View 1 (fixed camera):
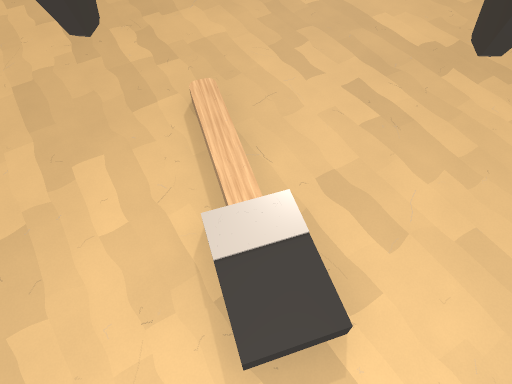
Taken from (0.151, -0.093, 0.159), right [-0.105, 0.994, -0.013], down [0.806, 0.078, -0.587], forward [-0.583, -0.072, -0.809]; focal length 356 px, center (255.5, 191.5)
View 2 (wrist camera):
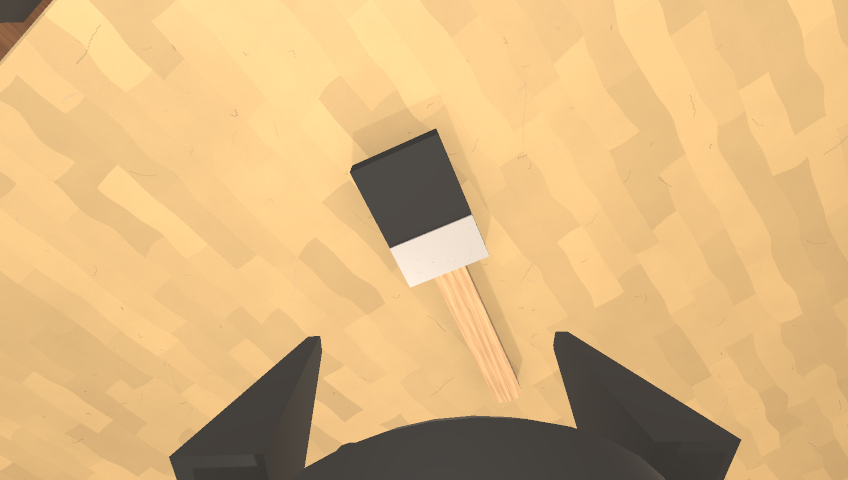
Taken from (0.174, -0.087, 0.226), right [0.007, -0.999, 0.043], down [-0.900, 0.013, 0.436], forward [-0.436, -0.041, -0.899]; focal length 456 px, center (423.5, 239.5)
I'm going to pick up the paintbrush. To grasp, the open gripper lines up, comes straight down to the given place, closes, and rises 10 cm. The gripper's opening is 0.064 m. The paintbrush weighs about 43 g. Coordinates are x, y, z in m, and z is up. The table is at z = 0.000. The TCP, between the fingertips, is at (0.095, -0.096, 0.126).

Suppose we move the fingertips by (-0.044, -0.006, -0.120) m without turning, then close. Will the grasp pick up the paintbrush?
Yes.

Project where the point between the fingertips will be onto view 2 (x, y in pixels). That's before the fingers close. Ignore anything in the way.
(431, 266)
